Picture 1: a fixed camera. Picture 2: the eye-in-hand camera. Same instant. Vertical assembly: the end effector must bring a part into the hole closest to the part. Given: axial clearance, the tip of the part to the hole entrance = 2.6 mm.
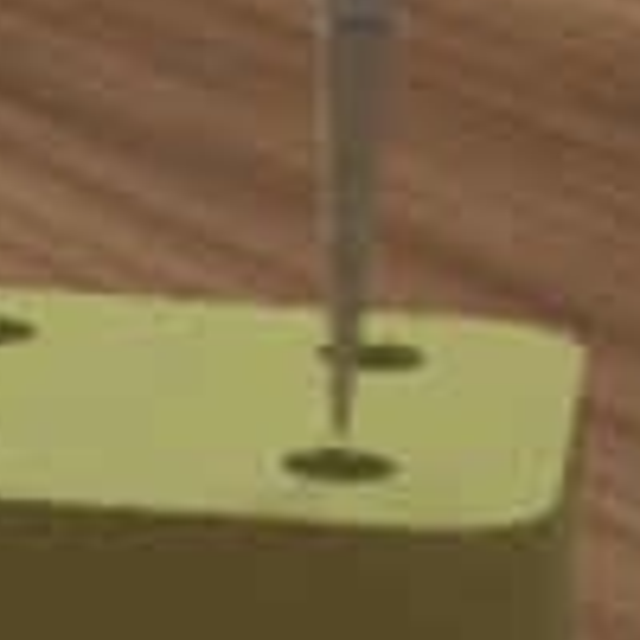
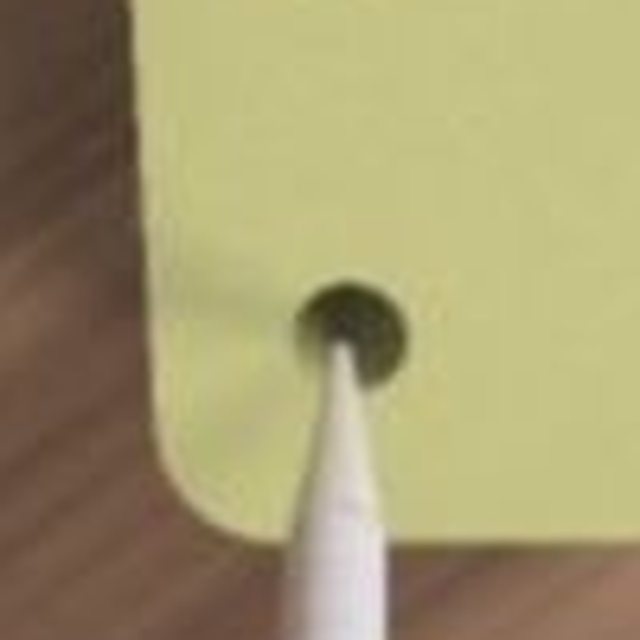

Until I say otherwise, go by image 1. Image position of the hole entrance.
[340, 465]

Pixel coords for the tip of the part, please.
[340, 436]

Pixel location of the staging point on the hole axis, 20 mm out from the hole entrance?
[351, 216]

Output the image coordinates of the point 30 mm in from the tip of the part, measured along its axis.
[357, 59]

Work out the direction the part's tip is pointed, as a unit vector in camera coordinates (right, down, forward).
[-0.01, 0.97, 0.25]

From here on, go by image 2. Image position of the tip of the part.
[339, 351]

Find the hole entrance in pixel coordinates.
[349, 338]

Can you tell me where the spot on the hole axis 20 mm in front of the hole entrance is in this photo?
[346, 448]

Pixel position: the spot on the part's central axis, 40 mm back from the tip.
[333, 593]

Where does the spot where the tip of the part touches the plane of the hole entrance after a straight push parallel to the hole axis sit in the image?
[340, 337]

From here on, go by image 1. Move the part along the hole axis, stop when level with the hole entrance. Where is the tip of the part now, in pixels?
[338, 468]
